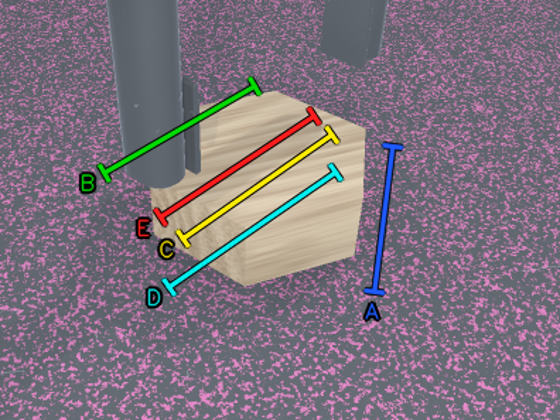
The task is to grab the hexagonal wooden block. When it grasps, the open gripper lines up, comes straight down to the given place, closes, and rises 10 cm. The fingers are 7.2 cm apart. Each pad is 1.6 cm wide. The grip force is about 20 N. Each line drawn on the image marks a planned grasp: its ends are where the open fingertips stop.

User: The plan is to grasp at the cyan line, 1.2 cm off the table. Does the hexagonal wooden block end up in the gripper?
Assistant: No.
